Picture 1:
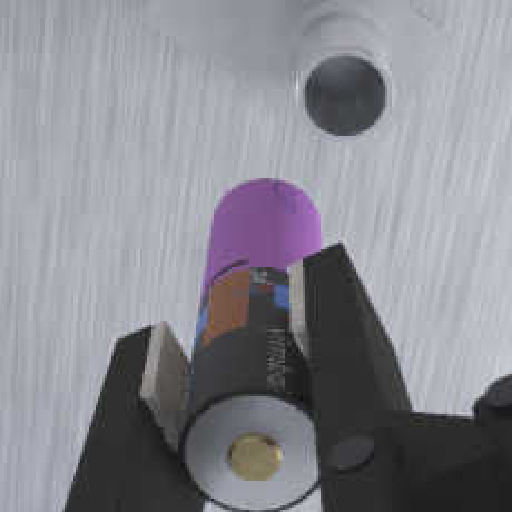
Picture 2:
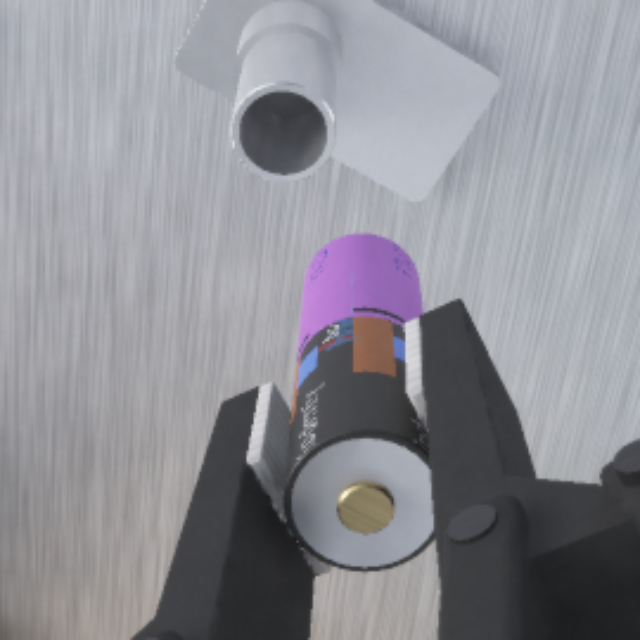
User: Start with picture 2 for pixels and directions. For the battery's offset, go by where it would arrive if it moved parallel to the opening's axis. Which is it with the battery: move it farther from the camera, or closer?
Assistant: Move it farther from the camera, 5.0 mm.
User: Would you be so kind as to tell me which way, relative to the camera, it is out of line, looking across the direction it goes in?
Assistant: Toward the camera
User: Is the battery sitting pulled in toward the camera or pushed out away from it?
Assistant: Pulled in toward the camera, 5.0 mm.
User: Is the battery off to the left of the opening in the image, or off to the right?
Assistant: It's off to the right.
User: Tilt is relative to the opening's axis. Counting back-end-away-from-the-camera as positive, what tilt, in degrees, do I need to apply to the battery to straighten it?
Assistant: 5 degrees
